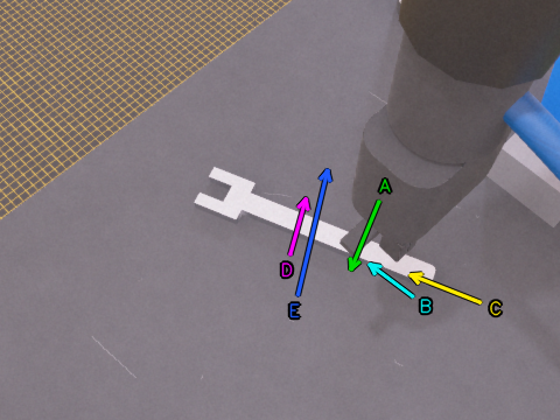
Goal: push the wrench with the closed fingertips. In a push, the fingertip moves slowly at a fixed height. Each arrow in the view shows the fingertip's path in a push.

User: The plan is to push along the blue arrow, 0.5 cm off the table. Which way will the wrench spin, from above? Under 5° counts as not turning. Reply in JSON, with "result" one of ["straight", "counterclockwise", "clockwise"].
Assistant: {"result": "counterclockwise"}
